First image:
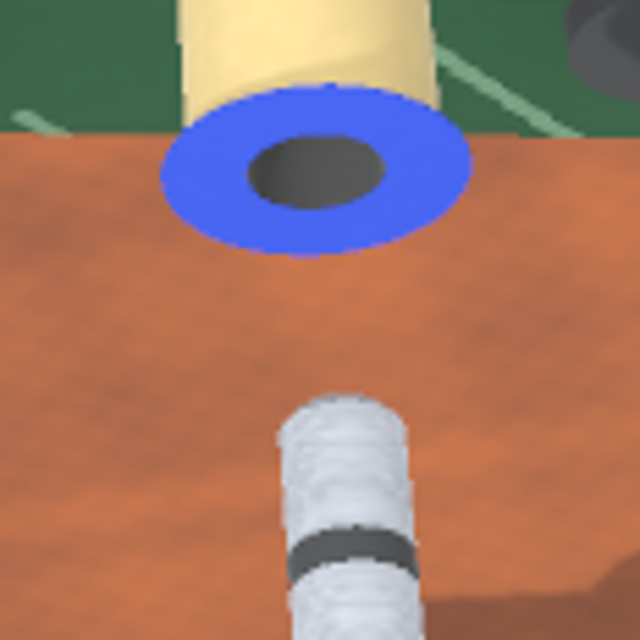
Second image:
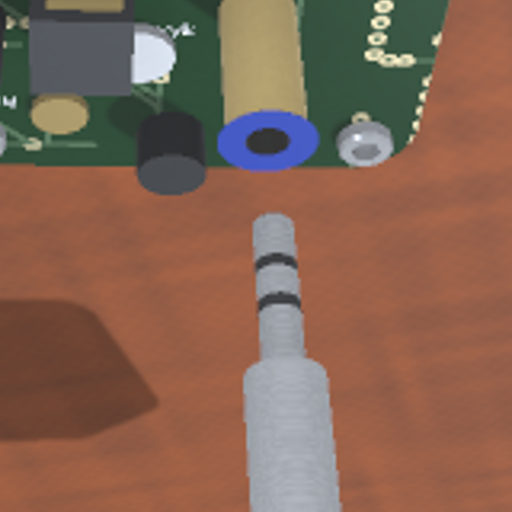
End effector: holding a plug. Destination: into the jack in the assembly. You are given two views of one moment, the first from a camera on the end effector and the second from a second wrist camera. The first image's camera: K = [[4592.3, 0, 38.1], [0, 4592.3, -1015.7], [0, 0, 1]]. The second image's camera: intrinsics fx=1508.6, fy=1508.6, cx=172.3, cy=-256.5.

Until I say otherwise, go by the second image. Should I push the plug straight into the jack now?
Yes. It's lined up and straight, so guide it straight in.
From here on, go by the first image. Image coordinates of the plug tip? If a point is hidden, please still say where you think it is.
(340, 415)
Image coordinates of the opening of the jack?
(316, 171)
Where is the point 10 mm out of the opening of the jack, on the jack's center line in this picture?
(340, 489)
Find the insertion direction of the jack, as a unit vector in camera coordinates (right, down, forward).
[-0.02, -0.69, 0.72]
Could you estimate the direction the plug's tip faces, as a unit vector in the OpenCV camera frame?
[-0.02, -0.69, 0.72]
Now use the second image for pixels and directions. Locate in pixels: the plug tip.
(272, 220)
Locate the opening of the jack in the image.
(267, 141)
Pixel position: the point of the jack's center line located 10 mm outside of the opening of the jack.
(276, 241)
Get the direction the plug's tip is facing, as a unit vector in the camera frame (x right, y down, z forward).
[-0.02, -0.63, 0.77]
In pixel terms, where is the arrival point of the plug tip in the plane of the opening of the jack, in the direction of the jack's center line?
(266, 142)
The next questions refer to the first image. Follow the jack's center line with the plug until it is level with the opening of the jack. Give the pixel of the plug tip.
(321, 167)
